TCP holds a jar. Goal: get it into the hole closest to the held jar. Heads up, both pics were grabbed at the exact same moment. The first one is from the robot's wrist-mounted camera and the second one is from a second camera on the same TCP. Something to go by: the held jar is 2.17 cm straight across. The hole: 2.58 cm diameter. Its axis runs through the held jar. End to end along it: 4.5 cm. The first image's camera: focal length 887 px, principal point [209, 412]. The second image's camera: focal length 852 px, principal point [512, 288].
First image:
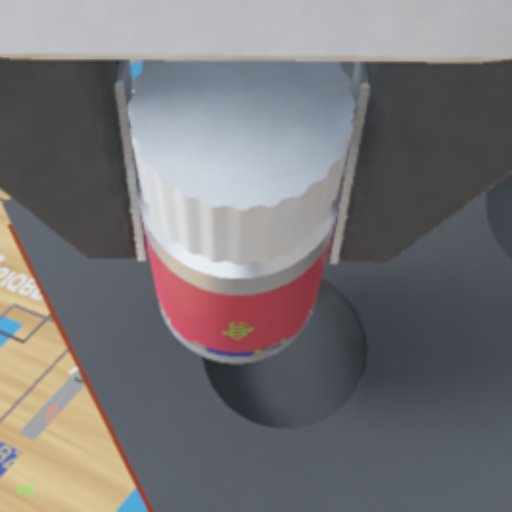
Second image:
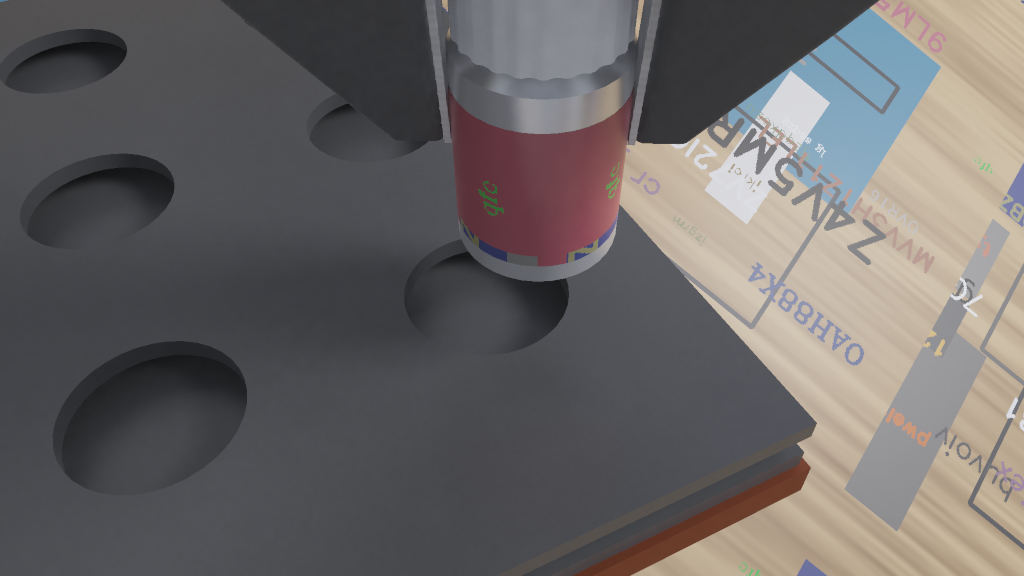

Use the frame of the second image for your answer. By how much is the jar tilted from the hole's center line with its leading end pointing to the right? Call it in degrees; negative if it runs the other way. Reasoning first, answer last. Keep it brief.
Leading end at [537, 232]
30 mm back along its center line: [541, 47]
If it were straight, that would be at [541, 39]
The difference has a component of 0.0 px to the left
At about 8.74 px/mm, that's 0.0 / 8.74 = 0.0 mm
Its tail end leans asin(0.0 / 30) = 0° that way
Answer: 0

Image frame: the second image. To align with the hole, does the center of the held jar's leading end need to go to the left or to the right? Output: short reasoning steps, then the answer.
Leading end at [537, 232], hole at [486, 291]
Gap along the axis ≈ 15.7 mm
Pushed straight in, it lands at [535, 308]
Its miss has a component of 48.8 px to the right
Scale that way ≈ 6.45 px/mm
Offset = 48.8 / 6.45 = 7.6 mm
Answer: left

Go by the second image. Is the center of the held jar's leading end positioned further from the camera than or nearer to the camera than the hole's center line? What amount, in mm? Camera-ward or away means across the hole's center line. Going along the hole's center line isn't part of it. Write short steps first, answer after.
The second image: leading end at [537, 232], hole at [486, 291]
The first image: leading end at [236, 293], hole at [284, 347]
Let g be the gap along the axis, d the offset away from the second image's camera, and s the offset to the right in the second image
s ≈ 7.6 mm
In the second image it looks 8.0 mm out along the axis: 0.69 g + 0.72 d - 0.03 s = 8.0
In the first image it looks 5.8 mm out along the axis: 0.27 g - 0.93 d - 0.25 s = 5.8
Solving: g = 15.8 mm, d = -3.7 mm
Answer: 3.7 mm nearer

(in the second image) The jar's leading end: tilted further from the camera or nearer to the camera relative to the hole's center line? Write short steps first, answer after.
If it were straight, the jar would be seen about 48° from end-on
It's seen about 44° from end-on
Its tail end leans 48 - 44 = 4° nearer to the camera, so its leading end points further from the camera
Answer: further
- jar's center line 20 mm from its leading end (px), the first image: [238, 229]
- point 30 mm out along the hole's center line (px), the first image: [299, 282]
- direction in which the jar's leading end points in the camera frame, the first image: [0.02, 0.25, 0.97]
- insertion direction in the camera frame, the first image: [0.02, 0.20, 0.98]
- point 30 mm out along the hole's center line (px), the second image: [480, 133]
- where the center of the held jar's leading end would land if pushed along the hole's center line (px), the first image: [235, 326]

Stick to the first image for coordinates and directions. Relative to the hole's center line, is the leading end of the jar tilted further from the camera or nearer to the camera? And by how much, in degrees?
3° nearer
